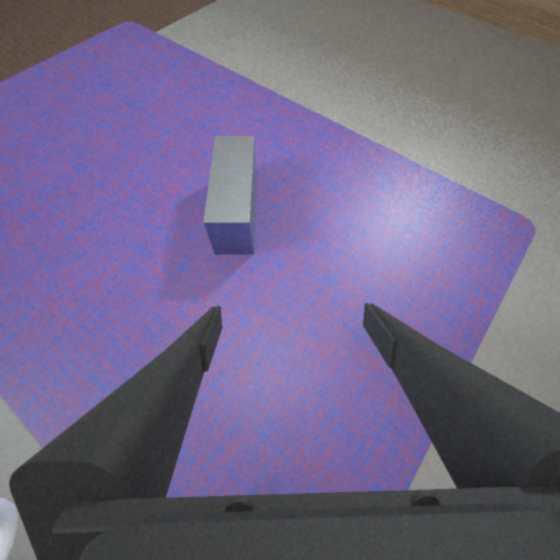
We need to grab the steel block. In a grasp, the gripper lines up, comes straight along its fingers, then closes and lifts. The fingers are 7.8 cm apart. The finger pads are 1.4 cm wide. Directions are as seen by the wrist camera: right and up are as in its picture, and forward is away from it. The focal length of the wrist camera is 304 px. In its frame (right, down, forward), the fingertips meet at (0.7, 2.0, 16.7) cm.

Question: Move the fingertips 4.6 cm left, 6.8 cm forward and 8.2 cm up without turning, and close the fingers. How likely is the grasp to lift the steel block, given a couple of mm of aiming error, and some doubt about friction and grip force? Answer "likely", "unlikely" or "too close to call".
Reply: unlikely

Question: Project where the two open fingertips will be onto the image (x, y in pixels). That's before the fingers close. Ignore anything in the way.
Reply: (179, 199) and (280, 198)

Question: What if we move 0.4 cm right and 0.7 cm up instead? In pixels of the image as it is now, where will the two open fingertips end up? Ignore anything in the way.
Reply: (228, 304) and (370, 301)

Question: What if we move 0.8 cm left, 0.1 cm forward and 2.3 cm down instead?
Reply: (207, 358) and (348, 355)

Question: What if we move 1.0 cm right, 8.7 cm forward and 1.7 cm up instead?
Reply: (253, 283) and (346, 281)
